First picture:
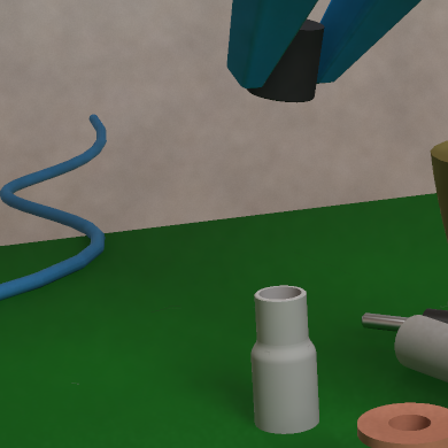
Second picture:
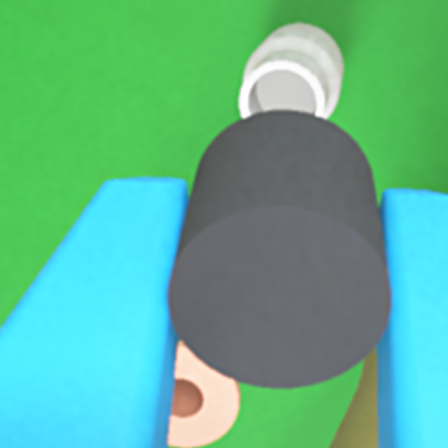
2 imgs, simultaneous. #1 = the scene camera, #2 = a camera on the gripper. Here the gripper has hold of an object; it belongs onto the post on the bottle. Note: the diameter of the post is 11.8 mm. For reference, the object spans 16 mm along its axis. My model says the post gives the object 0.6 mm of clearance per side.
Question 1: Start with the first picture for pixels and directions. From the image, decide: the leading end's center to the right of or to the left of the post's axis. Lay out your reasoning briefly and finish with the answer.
Leading end at [280, 93], post at [280, 293]
Gap along the axis ≈ 44.9 mm
Pushed straight on, it lands at [290, 286]
Its miss has a component of 10.3 px to the right
Scale that way ≈ 4.4 px/mm
Offset = 10.3 / 4.4 = 2.3 mm
Final answer: right
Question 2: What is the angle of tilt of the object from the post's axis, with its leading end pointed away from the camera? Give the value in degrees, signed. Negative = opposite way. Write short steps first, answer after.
Leading end at [280, 93]
10 mm back along its center line: [286, 50]
If it were straight, that would be at [277, 49]
The difference has a component of 0.5 px nearer to the camera
At about 0.56 px/mm, that's 0.5 / 0.56 = 0.9 mm
Its tail end leans asin(0.9 / 10) = 5° that way, so its leading end points further from the camera
Final answer: 5
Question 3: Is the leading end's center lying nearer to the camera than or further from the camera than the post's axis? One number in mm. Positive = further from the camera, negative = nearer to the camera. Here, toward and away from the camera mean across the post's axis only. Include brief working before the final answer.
The first picture: leading end at [280, 93], post at [280, 293]
The second picture: leading end at [284, 192], post at [282, 103]
Let g be the gap along the axis, d the offset away from the first picture's camera, and s the offset to the right in the first picture
s ≈ 2.3 mm
In the first picture it looks 44.2 mm out along the axis: 0.96 g + 0.29 d = 44.2
In the second picture it looks 6.5 mm out along the axis: 0.22 g - 0.93 d + 0.29 s = 6.5
Solving: g = 44.7 mm, d = 4.3 mm
Final answer: 4.3
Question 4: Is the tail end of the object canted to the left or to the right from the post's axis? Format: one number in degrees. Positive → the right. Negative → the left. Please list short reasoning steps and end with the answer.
Leading end at [280, 93]
10 mm back along its center line: [286, 50]
If it were straight, that would be at [277, 49]
The difference has a component of 8.1 px to the right
At about 4.5 px/mm, that's 8.1 / 4.5 = 1.8 mm
Its tail end leans asin(1.8 / 10) = 10° that way, so its leading end points to the left
Final answer: 10
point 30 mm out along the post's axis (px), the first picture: [273, 163]
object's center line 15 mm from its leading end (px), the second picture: [280, 293]
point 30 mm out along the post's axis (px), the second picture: [253, 162]
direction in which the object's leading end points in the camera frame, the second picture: [-0.03, -0.52, 0.85]
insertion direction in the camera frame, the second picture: [0.05, -0.36, 0.93]
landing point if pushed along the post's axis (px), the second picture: [316, 92]
